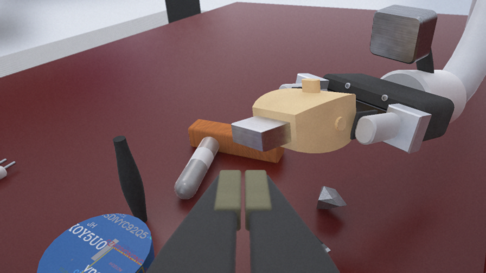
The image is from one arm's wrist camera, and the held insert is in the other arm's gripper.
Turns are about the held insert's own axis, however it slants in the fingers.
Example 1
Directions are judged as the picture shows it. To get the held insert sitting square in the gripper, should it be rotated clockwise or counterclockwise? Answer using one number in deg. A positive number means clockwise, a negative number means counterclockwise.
12

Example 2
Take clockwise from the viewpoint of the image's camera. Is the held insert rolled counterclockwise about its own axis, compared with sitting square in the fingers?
yes

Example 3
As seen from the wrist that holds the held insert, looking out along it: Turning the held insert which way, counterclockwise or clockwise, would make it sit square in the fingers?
counterclockwise

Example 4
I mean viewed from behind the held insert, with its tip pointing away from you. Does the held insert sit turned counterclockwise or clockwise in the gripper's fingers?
clockwise
